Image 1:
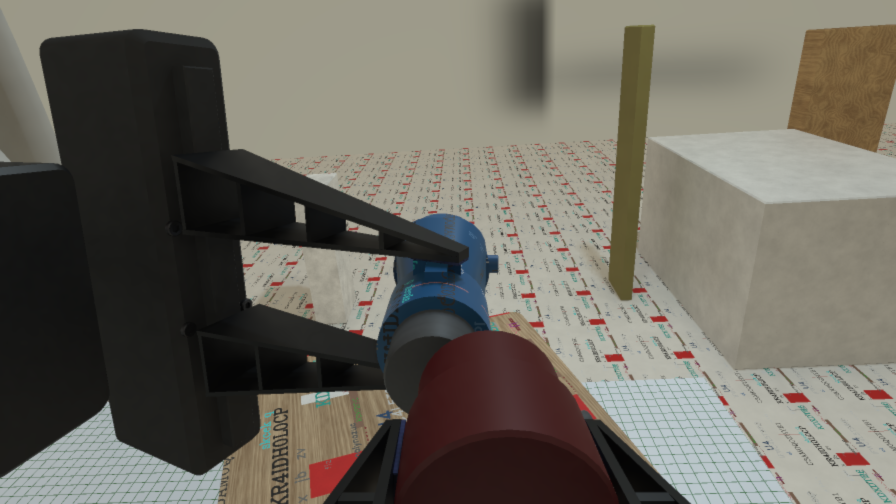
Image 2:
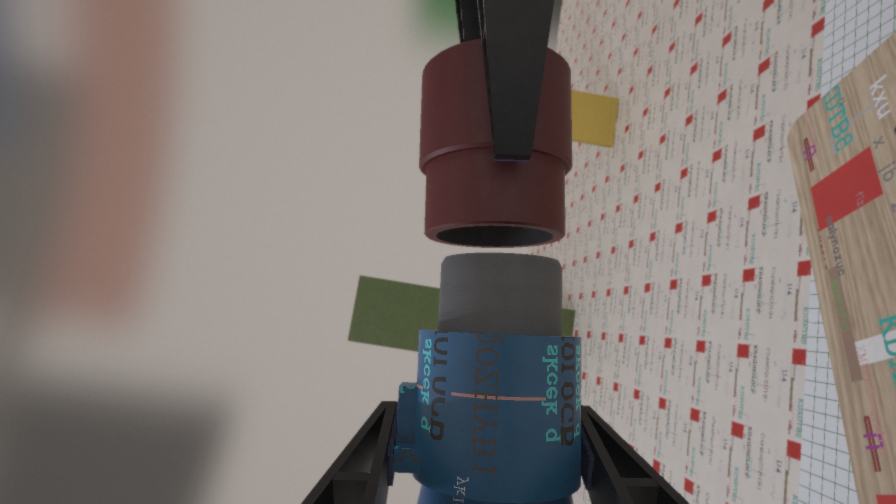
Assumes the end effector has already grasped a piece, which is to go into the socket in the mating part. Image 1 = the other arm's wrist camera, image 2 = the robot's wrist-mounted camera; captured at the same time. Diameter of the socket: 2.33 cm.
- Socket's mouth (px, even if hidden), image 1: (488, 394)
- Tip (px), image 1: (432, 379)
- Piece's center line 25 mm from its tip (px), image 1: (436, 327)
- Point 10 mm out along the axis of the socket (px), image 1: (485, 369)
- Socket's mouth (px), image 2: (494, 237)
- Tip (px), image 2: (501, 260)
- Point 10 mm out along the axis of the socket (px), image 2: (493, 287)
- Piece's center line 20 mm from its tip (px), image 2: (498, 378)
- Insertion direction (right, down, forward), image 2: [0.02, -0.99, 0.16]
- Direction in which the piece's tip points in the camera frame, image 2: [0.04, -0.99, 0.15]
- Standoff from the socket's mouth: 6.2 mm
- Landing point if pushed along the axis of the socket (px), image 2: (501, 226)
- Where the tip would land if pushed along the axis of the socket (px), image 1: (431, 395)

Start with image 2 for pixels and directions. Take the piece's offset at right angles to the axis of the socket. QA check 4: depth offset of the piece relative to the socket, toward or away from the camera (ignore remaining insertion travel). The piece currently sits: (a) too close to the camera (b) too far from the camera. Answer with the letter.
a

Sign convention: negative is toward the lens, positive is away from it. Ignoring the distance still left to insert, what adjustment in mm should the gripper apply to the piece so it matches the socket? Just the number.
11.2

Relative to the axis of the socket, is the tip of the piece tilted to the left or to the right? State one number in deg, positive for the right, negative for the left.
1

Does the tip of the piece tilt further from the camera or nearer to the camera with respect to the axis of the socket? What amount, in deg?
0°
